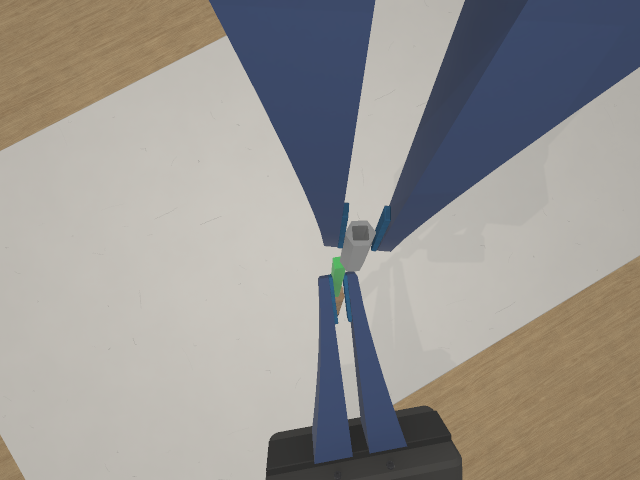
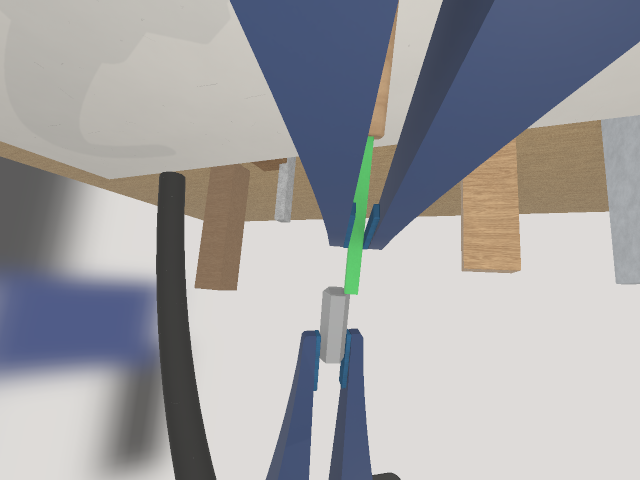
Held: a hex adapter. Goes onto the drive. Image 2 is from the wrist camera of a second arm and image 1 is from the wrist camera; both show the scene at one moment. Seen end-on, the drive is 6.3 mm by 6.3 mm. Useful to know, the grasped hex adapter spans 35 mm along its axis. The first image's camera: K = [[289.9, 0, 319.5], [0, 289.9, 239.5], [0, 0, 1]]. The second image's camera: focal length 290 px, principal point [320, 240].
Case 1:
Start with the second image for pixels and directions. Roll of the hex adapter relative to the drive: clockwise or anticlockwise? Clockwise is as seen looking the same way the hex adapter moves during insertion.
Clockwise

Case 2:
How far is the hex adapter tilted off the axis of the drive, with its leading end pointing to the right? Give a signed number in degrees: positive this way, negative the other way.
0.0

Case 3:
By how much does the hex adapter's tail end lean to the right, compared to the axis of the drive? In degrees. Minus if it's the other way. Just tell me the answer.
0.0

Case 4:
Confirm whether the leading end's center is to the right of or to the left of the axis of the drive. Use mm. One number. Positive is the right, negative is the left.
-6.6

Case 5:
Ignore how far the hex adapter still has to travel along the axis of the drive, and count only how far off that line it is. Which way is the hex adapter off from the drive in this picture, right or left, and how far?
Left, 6.6 mm
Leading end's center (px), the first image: [352, 261]
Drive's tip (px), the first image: [339, 262]
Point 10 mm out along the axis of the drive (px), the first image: [340, 255]
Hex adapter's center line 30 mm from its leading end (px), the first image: [359, 237]
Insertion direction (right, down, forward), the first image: [0.00, 0.40, 0.92]
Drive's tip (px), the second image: [350, 291]
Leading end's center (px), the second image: [336, 291]
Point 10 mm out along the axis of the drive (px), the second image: [348, 311]
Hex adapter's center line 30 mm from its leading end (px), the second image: [331, 347]
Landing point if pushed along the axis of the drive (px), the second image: [336, 290]
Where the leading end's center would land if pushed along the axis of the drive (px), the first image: [352, 261]

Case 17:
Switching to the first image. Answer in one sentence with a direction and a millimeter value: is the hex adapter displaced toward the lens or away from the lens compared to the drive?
It is displaced 2.3 mm away from the lens.

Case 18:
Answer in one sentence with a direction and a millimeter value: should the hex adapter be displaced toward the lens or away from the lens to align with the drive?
It should be displaced 2.3 mm toward the lens.
